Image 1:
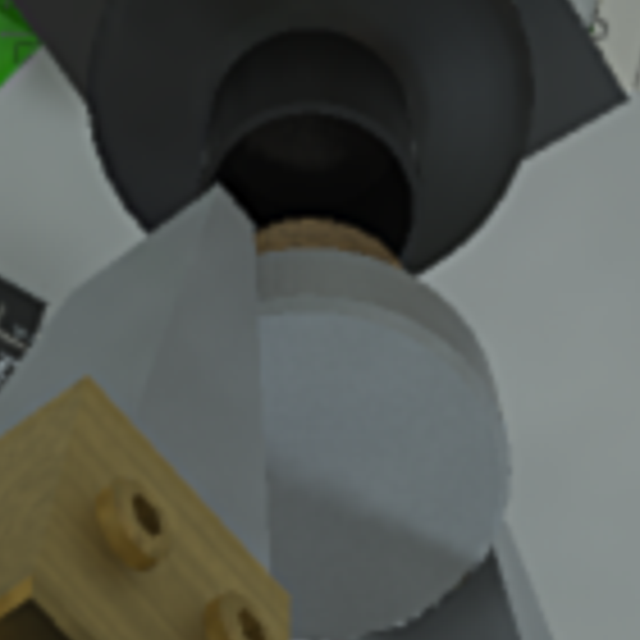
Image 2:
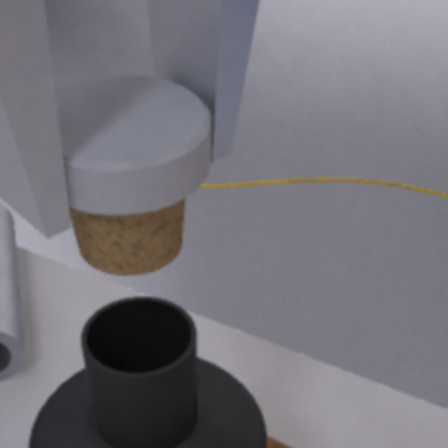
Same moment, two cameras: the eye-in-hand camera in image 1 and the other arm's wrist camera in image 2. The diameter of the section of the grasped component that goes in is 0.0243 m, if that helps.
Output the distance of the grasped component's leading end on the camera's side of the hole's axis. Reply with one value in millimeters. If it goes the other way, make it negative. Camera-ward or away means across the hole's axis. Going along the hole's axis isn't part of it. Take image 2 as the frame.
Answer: -0.1

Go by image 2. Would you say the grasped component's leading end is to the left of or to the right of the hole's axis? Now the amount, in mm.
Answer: right, 0.1 mm

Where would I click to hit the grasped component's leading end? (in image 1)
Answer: [310, 317]

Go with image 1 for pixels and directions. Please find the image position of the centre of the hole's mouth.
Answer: [310, 209]

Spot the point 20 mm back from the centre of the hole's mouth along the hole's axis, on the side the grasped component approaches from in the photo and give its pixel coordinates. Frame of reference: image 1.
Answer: [310, 287]

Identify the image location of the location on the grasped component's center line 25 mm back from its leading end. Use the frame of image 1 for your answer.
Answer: [310, 456]

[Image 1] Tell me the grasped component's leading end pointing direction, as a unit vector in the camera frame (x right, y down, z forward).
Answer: [0.03, -0.28, 0.96]

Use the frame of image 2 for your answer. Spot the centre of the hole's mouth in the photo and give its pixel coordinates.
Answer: [138, 334]

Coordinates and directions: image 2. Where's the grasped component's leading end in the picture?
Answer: [130, 242]

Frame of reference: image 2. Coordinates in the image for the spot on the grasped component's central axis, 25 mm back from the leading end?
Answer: [120, 134]

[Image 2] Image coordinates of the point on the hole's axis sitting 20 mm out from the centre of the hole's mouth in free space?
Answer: [132, 268]

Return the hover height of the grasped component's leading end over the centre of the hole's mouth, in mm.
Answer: 26.9 mm

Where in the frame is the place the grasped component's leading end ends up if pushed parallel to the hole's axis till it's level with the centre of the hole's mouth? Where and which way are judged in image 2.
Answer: [139, 334]

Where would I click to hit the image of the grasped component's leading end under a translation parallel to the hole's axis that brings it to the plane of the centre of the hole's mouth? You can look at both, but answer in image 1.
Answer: [309, 208]
